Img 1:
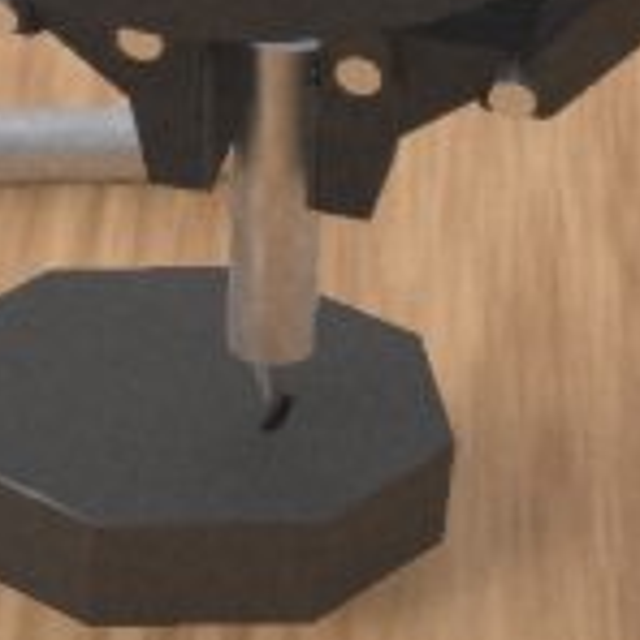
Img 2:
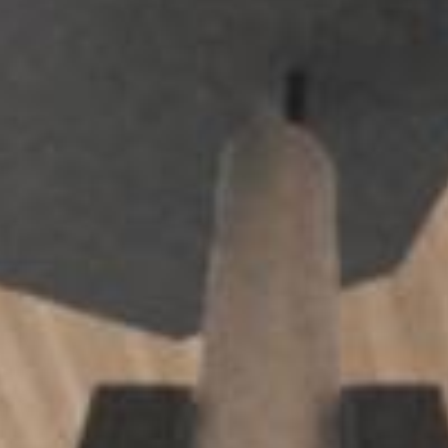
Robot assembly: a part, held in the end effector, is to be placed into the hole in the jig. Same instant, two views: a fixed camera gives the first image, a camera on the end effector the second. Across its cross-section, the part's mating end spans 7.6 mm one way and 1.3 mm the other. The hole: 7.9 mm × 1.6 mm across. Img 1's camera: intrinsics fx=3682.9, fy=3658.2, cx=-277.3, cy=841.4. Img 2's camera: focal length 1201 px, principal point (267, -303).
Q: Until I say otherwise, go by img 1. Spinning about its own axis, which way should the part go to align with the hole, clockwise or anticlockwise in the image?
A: It should go clockwise.
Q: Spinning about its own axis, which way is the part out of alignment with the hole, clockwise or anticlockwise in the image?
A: It's out anticlockwise.
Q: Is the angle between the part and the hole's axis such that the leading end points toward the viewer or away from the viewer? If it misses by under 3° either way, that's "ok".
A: ok
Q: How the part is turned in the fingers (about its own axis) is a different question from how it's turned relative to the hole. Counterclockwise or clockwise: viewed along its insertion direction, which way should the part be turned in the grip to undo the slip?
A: It should be turned clockwise in the grip.
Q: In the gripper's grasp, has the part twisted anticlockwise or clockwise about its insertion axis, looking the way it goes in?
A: Anticlockwise
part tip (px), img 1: (267, 389)
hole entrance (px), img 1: (277, 413)
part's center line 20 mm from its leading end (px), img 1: (276, 223)
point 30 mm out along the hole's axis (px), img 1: (302, 162)
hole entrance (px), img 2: (295, 107)
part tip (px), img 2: (280, 123)
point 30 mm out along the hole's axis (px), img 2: (305, 394)
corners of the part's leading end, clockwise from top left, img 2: (255, 95), (267, 90), (305, 151), (292, 155)
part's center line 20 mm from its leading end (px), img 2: (273, 304)
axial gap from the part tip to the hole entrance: 3 mm
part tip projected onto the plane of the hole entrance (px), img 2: (280, 105)
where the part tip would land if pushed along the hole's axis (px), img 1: (265, 409)
